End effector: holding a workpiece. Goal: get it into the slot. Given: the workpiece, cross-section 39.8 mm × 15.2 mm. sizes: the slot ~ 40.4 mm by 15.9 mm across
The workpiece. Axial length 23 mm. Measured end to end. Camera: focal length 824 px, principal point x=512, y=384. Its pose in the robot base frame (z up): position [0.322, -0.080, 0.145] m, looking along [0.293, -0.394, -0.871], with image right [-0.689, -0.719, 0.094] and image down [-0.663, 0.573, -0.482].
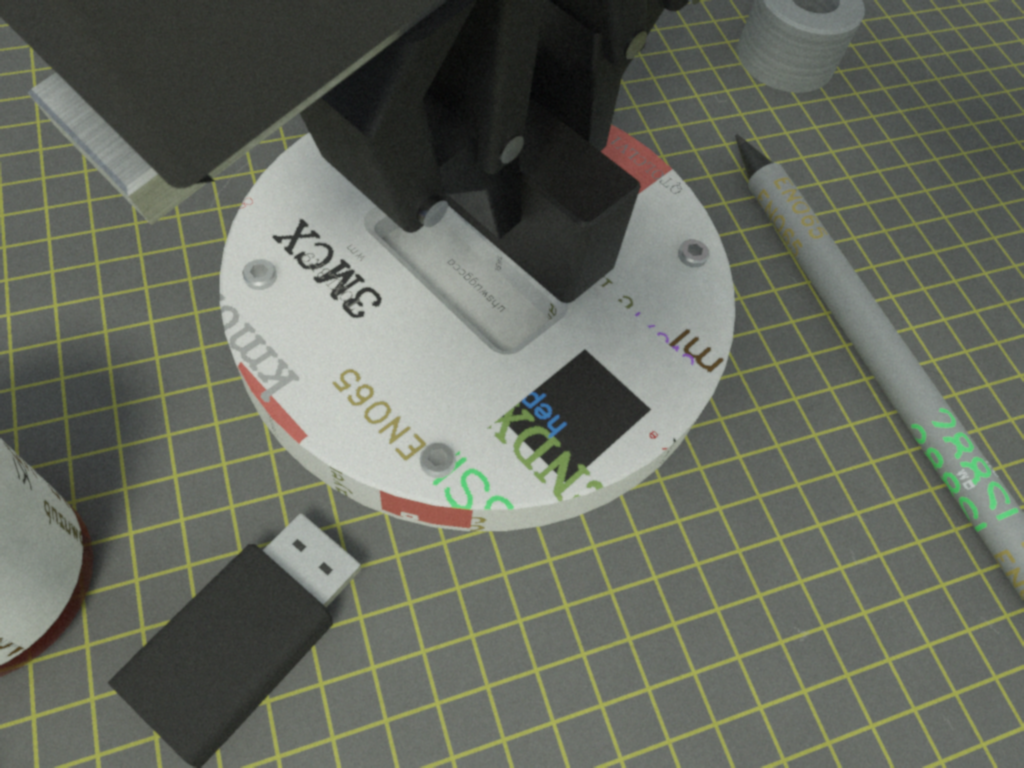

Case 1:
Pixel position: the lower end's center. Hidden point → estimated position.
x=519, y=225

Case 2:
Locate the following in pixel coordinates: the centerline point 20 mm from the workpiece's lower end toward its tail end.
x=530, y=151

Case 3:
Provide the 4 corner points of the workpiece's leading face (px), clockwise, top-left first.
x=426, y=186, x=476, y=153, x=614, y=265, x=565, y=305

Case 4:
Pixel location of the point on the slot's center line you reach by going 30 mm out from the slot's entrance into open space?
x=472, y=153

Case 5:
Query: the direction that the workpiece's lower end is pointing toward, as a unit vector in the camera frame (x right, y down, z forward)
[-0.09, 0.48, 0.87]

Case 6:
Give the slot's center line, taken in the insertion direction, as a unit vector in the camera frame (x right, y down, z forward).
[-0.09, 0.48, 0.87]

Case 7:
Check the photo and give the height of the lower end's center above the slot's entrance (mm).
6.2 mm

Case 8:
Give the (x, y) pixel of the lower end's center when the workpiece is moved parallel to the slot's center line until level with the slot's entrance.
x=516, y=244

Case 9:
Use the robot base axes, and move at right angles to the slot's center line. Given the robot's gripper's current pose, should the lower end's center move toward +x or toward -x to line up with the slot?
+x

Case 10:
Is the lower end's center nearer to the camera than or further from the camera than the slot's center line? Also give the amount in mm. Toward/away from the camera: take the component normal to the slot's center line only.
further, 5.9 mm

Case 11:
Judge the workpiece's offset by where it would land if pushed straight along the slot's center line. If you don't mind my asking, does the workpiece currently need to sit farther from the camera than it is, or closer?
closer

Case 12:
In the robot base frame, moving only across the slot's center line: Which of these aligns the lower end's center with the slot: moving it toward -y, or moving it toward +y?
+y

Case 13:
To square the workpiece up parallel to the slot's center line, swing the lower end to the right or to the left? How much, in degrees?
left, 0.1 degrees

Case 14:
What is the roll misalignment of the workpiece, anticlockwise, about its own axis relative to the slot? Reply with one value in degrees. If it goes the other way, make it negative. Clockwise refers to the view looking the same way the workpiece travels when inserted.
1.3

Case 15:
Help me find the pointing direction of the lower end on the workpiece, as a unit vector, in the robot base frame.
[0.00, 0.00, -1.00]

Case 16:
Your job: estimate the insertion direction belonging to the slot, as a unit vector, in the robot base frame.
[0.00, 0.00, -1.00]
